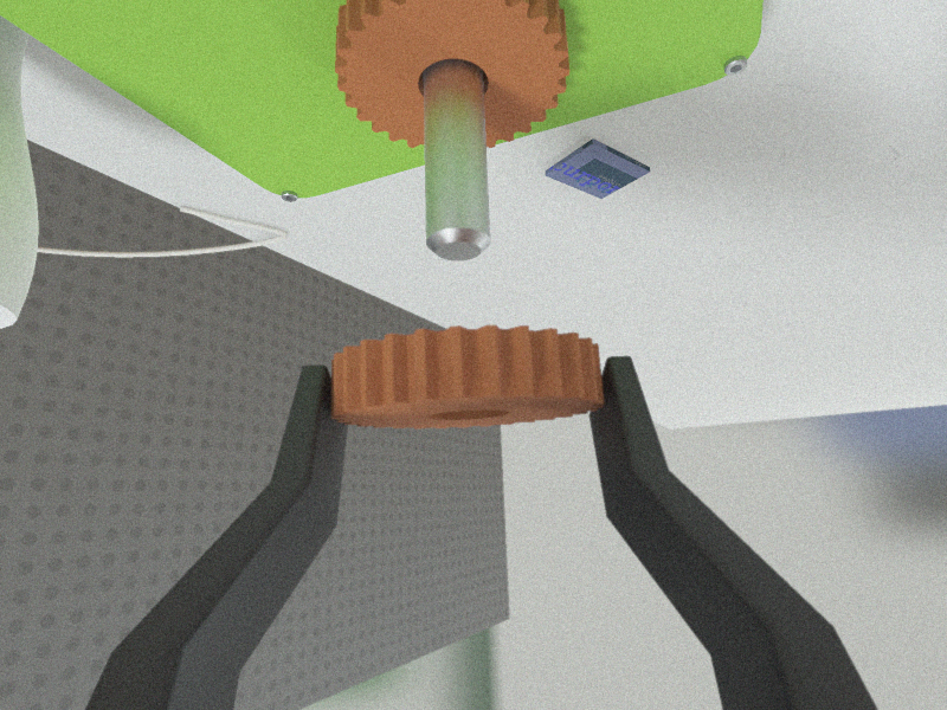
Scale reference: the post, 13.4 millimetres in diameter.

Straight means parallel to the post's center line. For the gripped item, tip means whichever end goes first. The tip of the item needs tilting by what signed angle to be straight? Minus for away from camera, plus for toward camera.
-2°
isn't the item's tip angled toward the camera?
yes
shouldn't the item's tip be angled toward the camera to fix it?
no
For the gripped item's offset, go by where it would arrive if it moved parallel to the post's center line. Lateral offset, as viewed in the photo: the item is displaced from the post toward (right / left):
Right
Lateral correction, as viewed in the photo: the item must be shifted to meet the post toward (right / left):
Left
